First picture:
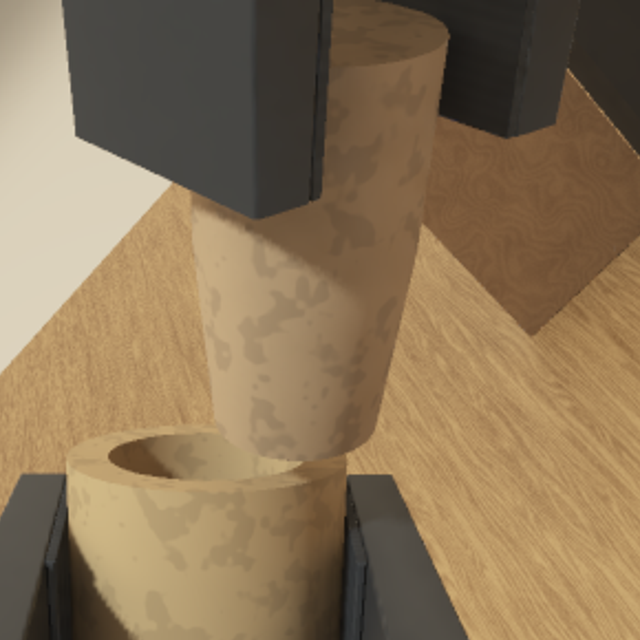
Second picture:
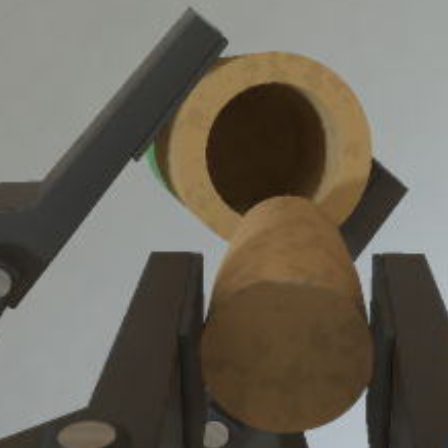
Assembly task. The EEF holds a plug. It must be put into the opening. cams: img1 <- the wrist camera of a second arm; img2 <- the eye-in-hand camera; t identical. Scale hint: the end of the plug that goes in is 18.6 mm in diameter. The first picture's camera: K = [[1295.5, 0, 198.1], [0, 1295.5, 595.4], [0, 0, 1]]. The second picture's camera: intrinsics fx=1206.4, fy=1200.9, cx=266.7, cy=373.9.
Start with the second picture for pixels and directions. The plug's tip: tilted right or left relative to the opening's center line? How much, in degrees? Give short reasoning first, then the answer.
Tip at (287, 246)
30 mm back along its center line: (286, 344)
If it were straight, that would be at (339, 281)
The difference has a component of 49.3 px left
At about 8.57 px/mm, that's 49.3 / 8.57 = 5.8 mm
Its rear end leans asin(5.8 / 30) = 11° that way, so its tip points right
Answer: 11° right
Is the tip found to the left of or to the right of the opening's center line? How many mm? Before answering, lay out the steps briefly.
Tip at (287, 246), opening at (275, 154)
Gap along the axis ≈ 5.7 mm
Pushed straight in, it lands at (279, 241)
Its miss has a component of 4.4 px right
Scale that way ≈ 7.01 px/mm
Offset = 4.4 / 7.01 = 0.6 mm
Answer: 0.6 mm right
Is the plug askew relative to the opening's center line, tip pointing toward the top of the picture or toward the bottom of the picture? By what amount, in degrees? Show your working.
Tip at (287, 246)
30 mm back along its center line: (286, 344)
If it were straight, that would be at (339, 281)
The difference has a component of 63.0 px toward the bottom of the picture
At about 8.58 px/mm, that's 63.0 / 8.58 = 7.3 mm
Its rear end leans asin(7.3 / 30) = 14° that way, so its tip points toward the top of the picture
Answer: 14° up
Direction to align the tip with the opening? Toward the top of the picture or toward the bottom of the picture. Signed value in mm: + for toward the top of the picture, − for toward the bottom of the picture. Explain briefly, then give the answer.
Tip at (287, 246), opening at (275, 154)
Gap along the axis ≈ 5.7 mm
Pushed straight in, it lands at (279, 241)
Its miss has a component of 87.0 px toward the bottom of the picture
Scale that way ≈ 7.14 px/mm
Offset = 87.0 / 7.14 = 12.2 mm
Answer: 12.2
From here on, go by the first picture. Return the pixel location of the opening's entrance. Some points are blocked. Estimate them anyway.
(206, 455)
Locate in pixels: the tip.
(295, 418)
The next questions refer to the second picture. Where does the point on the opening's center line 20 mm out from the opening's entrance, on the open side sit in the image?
(305, 164)
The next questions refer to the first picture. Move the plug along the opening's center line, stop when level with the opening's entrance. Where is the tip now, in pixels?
(293, 479)
